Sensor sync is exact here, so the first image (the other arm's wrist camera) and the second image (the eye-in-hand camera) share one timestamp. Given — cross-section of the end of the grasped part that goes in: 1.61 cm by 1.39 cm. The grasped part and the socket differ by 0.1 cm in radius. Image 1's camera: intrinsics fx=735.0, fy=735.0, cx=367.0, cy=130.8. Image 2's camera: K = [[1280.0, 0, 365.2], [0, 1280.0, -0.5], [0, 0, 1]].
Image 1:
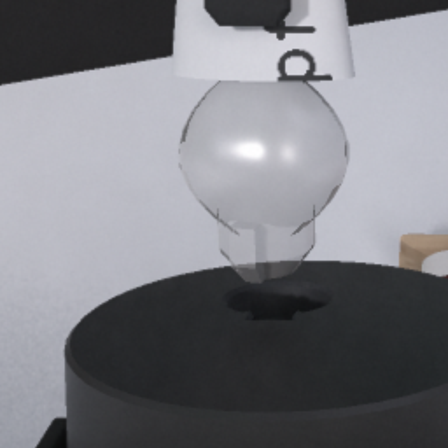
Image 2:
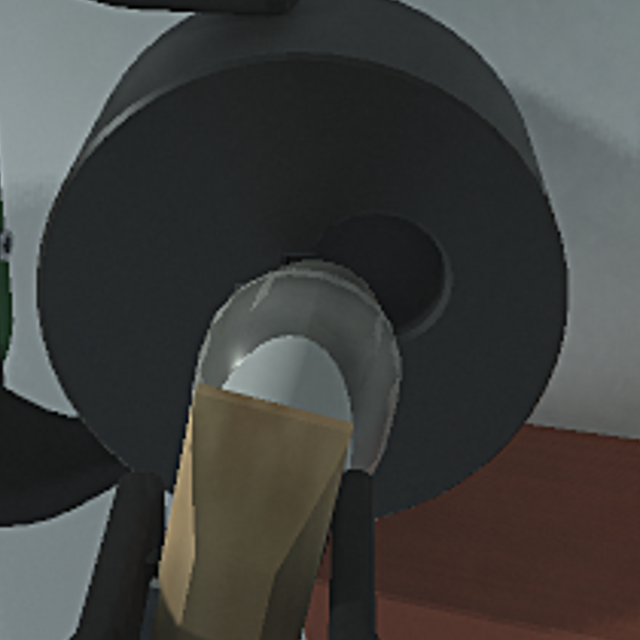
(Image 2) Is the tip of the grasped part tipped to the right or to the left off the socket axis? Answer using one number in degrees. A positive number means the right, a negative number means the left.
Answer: 7
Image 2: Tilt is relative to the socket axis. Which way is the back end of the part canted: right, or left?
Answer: It's canted left.
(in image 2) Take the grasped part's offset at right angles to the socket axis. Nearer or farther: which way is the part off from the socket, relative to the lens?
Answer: Nearer
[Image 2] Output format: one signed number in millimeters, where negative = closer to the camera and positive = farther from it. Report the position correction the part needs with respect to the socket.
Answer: 0.6
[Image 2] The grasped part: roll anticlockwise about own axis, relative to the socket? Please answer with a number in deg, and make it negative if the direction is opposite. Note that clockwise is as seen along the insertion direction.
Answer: -13
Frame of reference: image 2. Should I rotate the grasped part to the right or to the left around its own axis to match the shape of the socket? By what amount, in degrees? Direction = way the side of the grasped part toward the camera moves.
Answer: 13 degrees left
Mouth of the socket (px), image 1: [279, 296]
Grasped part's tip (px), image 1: [268, 267]
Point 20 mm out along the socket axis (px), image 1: [277, 167]
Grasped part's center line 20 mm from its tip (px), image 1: [263, 132]
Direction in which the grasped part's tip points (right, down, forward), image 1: [0.00, 0.98, 0.21]
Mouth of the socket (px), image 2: [376, 280]
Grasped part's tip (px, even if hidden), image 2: [322, 302]
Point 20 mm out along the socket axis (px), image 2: [378, 381]
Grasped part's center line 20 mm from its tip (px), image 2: [289, 410]
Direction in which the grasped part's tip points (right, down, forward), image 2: [0.12, -0.28, 0.95]
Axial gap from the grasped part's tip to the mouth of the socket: 0.0062 m
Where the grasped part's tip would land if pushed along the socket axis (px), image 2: [324, 274]
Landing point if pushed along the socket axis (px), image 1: [268, 308]
